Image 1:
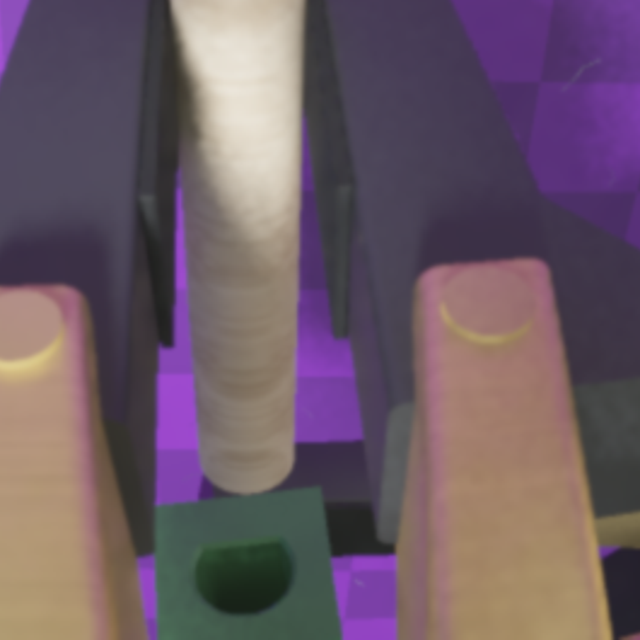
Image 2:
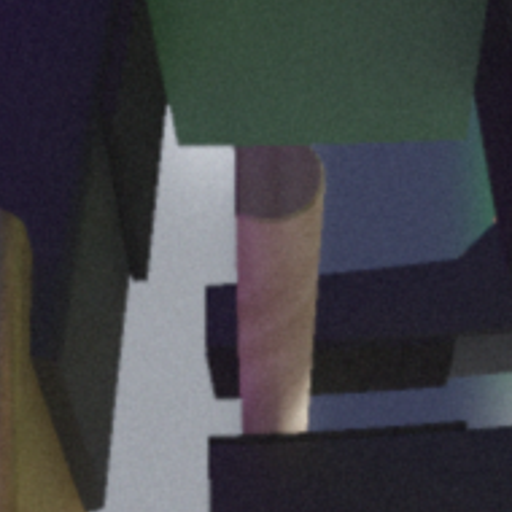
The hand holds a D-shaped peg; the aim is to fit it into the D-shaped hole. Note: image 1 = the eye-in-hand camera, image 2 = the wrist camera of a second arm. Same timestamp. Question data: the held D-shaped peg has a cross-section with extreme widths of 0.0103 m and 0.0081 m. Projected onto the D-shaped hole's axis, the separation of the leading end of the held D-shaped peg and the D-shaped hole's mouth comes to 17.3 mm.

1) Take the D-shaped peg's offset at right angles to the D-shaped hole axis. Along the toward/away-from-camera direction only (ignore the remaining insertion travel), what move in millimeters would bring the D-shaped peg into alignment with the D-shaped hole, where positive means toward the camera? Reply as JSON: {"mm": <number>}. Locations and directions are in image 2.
{"mm": -2.5}
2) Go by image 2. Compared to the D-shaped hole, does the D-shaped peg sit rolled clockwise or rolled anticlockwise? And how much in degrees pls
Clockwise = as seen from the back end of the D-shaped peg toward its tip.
2° clockwise
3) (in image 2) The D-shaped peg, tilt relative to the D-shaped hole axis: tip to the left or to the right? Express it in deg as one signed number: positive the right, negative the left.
+4
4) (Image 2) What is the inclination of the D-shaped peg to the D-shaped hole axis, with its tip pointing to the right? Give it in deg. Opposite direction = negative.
+4
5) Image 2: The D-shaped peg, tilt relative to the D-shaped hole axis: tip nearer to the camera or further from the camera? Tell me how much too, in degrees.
5° further
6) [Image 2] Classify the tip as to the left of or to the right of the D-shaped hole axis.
left
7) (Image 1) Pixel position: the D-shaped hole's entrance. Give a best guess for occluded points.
(242, 569)
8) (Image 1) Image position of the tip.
(246, 457)
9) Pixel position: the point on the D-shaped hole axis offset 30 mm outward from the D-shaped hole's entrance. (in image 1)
(208, 432)
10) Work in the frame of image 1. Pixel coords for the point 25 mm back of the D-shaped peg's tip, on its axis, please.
(242, 296)
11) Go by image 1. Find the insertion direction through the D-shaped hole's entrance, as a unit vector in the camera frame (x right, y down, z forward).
[0.07, 0.81, 0.59]
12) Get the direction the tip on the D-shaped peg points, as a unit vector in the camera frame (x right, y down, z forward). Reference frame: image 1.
[-0.02, 0.85, 0.53]
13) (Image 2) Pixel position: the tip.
(267, 173)
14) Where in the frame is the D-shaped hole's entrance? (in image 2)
(318, 29)
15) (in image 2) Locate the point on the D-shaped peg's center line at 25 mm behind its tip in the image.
(265, 312)
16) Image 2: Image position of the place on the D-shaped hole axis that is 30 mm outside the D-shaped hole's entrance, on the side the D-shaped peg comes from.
(324, 214)
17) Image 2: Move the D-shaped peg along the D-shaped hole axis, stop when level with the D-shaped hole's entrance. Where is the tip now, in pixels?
(255, 59)
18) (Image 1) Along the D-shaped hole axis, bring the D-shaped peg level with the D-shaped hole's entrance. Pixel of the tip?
(261, 532)
